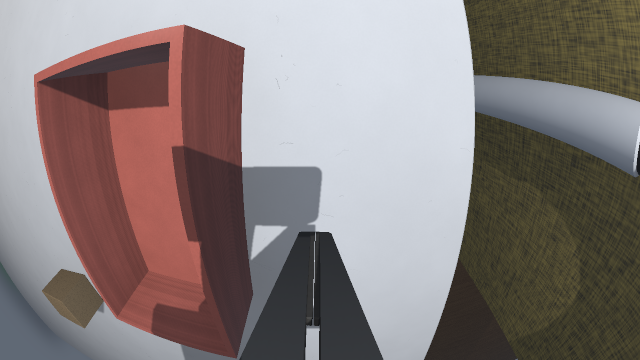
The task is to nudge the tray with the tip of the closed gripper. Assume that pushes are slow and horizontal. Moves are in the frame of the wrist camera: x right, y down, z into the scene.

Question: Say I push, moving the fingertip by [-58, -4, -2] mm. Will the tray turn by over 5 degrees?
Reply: No

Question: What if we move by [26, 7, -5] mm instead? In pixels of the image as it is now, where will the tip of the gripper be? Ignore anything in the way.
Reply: [380, 255]
